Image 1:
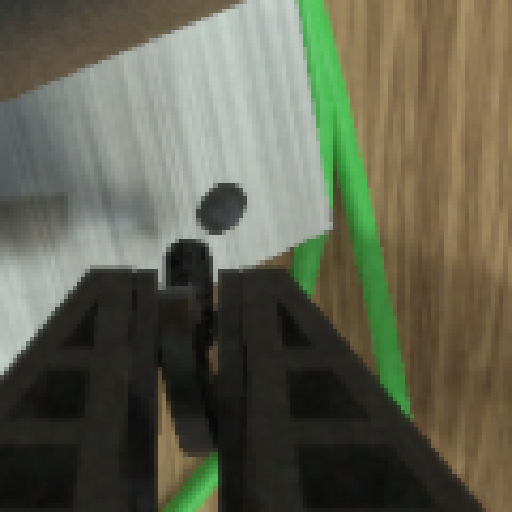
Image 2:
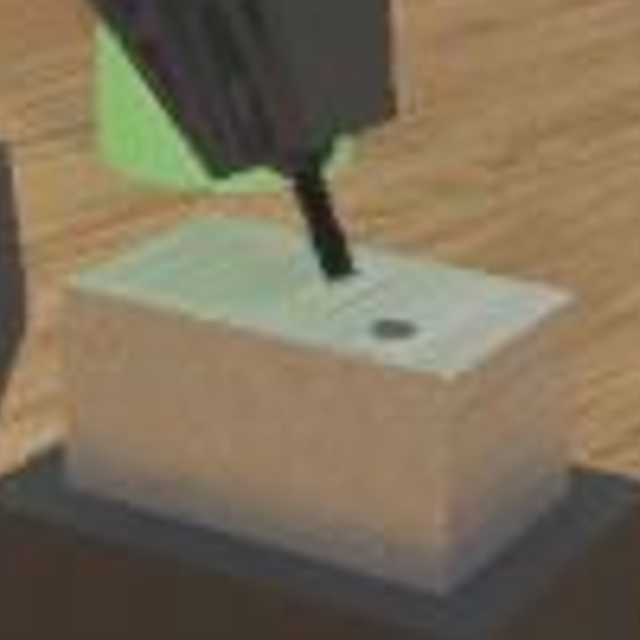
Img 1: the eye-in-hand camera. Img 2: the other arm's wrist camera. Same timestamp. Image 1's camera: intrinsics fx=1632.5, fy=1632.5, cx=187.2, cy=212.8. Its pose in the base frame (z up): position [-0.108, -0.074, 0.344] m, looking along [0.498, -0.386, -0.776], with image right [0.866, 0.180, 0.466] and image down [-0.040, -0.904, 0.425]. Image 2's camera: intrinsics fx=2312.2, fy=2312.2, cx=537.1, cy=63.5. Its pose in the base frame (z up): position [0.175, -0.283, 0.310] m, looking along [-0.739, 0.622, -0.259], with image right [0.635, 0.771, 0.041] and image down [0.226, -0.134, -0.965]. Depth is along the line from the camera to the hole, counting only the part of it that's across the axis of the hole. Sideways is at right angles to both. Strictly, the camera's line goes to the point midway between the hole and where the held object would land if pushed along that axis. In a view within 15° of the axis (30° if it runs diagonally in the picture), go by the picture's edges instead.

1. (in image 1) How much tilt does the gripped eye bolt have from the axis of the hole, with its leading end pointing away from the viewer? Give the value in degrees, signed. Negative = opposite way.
19
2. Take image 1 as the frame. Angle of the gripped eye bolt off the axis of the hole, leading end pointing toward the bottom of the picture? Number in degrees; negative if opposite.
-21
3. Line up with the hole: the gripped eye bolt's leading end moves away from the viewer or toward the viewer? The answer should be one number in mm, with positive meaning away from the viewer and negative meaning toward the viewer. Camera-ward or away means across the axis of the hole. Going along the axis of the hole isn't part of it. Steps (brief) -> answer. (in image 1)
Image 1: leading end at (188, 258), hole at (221, 208)
Image 2: leading end at (341, 280), hole at (393, 329)
Let g be the gap along the axis, d the offset away from image 1's camera, and s the offset downward in image 1
s ≈ 6.0 mm
In image 1 it looks 0.8 mm out along the axis: 0.64 g + 0.77 d - 0.02 s = 0.8
In image 2 it looks 5.4 mm out along the axis: 0.93 g - 0.37 d + 0.01 s = 5.4
Solving: g = 4.7 mm, d = -2.7 mm
So: 2.7
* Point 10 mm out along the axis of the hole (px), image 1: (270, 251)
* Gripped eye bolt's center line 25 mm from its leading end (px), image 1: (188, 402)
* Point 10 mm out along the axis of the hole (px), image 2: (395, 245)
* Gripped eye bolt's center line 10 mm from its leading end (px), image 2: (313, 196)
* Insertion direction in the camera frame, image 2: [-0.04, 0.96, 0.26]
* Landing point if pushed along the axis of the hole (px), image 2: (340, 319)
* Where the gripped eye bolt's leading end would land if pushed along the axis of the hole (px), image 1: (167, 237)
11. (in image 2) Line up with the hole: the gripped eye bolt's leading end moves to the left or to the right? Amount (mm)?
Right, 5.9 mm
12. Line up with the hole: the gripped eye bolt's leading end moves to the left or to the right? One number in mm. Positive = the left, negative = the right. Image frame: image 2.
-5.9
